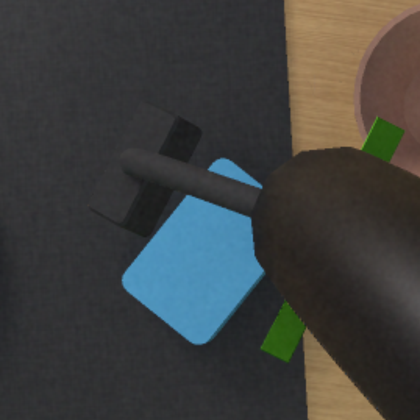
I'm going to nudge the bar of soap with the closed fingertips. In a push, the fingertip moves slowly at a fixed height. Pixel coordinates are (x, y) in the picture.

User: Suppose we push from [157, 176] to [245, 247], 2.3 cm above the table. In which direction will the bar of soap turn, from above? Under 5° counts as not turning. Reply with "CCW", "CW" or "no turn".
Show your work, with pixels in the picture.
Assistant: In the picture, it goes mostly right.
The center of mass is at [213, 252].
The push's line passes above the center of mass.
Pushing right, above the center of mass, turns it clockwise.
Answer: CW
